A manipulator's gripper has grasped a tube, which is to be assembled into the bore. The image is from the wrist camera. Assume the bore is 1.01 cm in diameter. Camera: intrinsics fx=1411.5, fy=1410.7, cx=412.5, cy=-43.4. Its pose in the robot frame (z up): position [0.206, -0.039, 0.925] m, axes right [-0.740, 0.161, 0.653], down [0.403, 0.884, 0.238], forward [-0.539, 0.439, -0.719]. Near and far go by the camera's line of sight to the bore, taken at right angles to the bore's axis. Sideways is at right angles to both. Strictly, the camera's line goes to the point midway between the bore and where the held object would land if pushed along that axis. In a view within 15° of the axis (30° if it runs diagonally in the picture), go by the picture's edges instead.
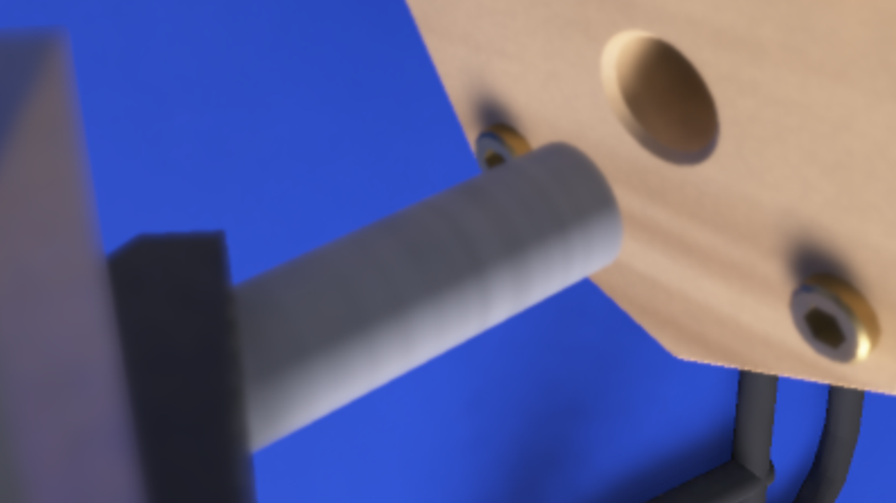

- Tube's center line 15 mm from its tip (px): (404, 288)
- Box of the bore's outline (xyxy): [608, 40, 710, 156]
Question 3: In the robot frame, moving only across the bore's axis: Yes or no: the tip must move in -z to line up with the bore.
Yes
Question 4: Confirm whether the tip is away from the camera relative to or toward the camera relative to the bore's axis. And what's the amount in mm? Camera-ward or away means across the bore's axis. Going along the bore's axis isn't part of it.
2 mm toward
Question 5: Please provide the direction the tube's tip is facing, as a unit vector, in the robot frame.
[-0.99, 0.12, 0.08]
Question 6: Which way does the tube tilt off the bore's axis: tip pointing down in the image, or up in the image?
Down
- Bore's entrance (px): (658, 98)
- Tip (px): (576, 204)
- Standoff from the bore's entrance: 13 mm
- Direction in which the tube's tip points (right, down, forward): [0.80, -0.27, 0.53]
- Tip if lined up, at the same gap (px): (541, 181)
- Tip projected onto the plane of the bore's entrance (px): (692, 118)
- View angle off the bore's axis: 52°
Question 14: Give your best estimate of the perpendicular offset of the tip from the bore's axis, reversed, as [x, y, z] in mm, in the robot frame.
[0.0, -0.6, -3.3]
